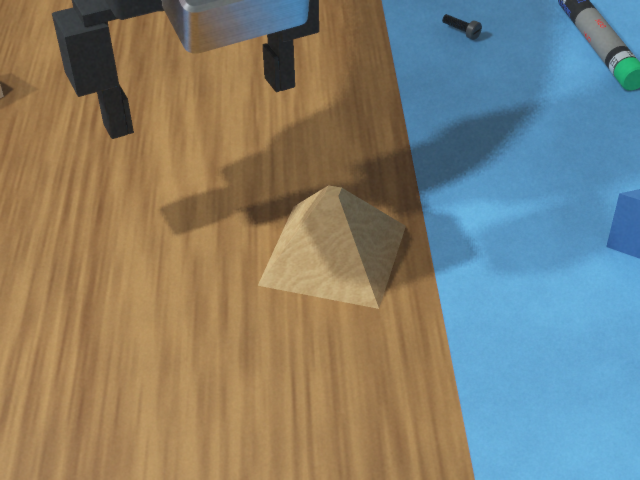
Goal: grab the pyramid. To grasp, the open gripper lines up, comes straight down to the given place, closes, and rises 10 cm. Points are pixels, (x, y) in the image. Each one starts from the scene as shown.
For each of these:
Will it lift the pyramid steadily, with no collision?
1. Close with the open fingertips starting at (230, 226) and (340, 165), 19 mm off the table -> No
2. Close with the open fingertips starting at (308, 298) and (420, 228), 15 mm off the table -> No
